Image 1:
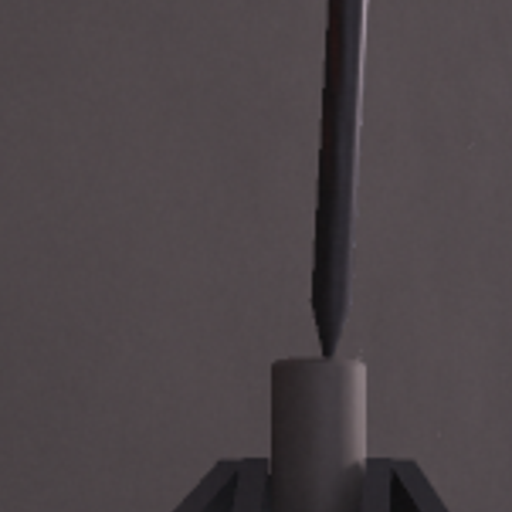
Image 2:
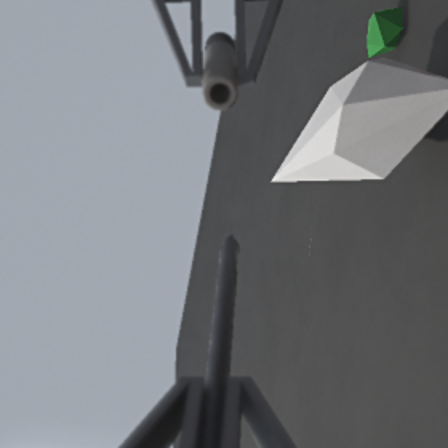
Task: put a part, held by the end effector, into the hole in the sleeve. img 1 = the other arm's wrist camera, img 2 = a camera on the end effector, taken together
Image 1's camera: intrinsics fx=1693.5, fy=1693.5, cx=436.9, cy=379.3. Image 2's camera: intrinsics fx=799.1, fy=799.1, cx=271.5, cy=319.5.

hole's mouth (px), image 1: (318, 360)
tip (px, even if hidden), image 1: (328, 364)
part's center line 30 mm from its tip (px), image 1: (347, 13)
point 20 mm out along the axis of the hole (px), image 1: (319, 69)
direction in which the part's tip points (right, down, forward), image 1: [-0.05, 1.00, -0.05]
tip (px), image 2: (231, 234)
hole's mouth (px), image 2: (219, 93)
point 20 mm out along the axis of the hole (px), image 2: (219, 131)
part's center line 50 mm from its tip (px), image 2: (216, 389)
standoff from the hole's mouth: 1.3 mm
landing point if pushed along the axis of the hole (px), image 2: (231, 231)
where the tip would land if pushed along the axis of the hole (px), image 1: (327, 380)

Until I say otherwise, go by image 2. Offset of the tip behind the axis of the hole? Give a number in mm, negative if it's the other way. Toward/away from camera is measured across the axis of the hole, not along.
27.3

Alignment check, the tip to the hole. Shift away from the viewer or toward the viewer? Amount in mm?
toward, 27.3 mm

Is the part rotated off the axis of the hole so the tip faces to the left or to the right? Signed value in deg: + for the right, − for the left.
3

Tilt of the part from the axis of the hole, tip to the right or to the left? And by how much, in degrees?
right, 3 deg

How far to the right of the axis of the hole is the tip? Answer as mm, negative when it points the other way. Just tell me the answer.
1.8

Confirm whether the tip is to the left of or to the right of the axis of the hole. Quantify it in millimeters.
right, 1.8 mm

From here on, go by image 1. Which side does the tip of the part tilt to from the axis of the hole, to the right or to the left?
left
